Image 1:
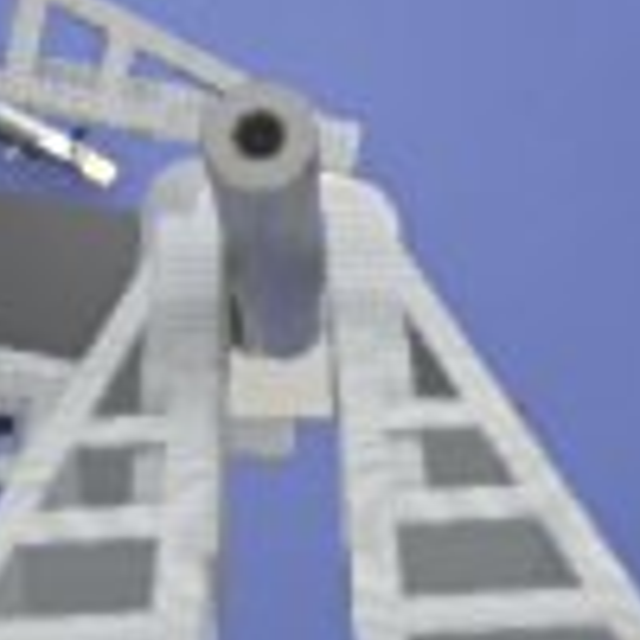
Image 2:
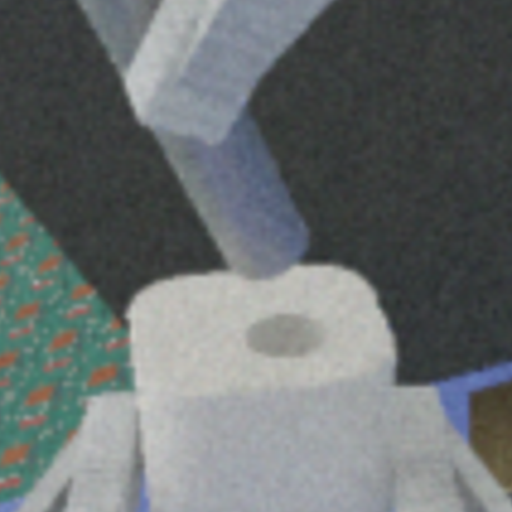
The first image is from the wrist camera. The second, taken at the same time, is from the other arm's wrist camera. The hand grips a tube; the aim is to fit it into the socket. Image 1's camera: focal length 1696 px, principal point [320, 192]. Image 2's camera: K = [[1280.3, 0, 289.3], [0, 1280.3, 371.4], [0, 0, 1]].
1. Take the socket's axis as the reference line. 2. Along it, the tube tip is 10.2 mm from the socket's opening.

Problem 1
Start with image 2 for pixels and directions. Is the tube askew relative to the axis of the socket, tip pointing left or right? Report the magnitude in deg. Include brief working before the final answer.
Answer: Tip at [268, 248]
20 mm back along its center line: [188, 96]
If it were straight, that would be at [260, 45]
The difference has a component of 71.8 px left
At about 11.6 px/mm, that's 71.8 / 11.6 = 6.2 mm
Its back end leans asin(6.2 / 20) = 18° that way, so its tip points right
Answer: 18° right
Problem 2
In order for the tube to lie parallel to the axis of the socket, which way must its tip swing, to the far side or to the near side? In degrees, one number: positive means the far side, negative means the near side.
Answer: -20
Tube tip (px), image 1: [284, 320]
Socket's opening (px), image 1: [262, 320]
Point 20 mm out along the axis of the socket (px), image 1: [309, 353]
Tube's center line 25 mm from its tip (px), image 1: [275, 257]
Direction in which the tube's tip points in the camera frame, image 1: [0.01, 0.29, 0.96]
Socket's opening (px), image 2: [287, 335]
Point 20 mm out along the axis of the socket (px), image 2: [281, 150]
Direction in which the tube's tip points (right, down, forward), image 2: [0.32, 0.57, 0.76]
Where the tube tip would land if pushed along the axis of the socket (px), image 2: [271, 338]
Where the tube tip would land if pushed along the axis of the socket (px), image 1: [261, 306]
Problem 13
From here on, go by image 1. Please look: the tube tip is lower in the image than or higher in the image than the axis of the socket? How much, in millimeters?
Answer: 1.6 mm higher
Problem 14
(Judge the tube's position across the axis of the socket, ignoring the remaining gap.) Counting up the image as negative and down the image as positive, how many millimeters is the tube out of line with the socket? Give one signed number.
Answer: -1.6 mm
